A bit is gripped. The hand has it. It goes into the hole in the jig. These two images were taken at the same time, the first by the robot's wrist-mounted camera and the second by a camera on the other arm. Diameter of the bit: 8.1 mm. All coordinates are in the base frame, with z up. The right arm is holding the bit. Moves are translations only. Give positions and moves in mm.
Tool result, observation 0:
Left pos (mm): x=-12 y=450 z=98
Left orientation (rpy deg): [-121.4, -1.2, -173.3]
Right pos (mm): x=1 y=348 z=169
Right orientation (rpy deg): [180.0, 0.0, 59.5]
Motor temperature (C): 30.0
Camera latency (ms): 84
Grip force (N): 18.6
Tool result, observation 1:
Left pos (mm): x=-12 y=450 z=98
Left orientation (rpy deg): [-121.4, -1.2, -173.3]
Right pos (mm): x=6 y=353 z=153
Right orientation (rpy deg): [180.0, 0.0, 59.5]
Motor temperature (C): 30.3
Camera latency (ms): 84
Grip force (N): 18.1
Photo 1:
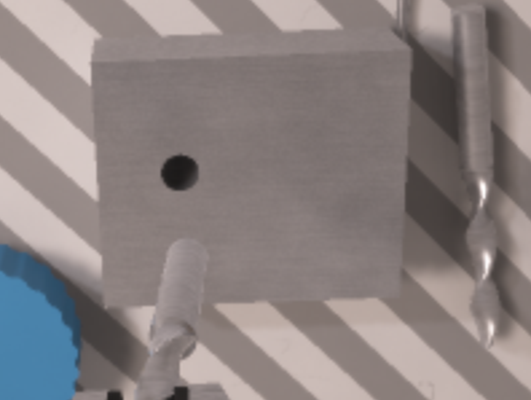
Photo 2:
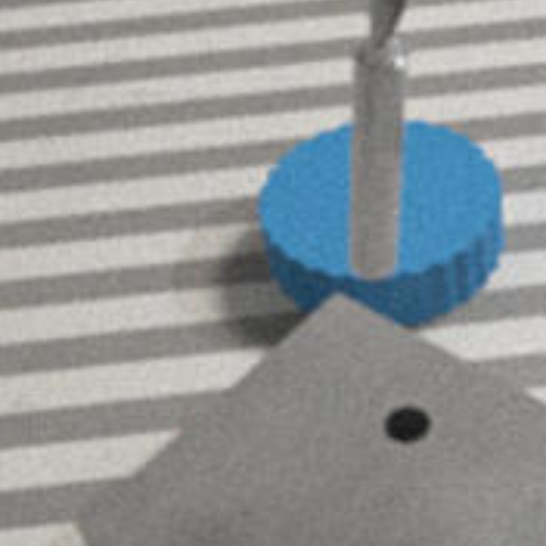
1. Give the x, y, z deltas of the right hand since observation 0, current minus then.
x=5 y=5 z=-16
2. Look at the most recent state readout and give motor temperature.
30.3 C
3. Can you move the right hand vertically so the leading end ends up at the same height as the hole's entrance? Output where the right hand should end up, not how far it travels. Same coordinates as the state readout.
x=6 y=353 z=114
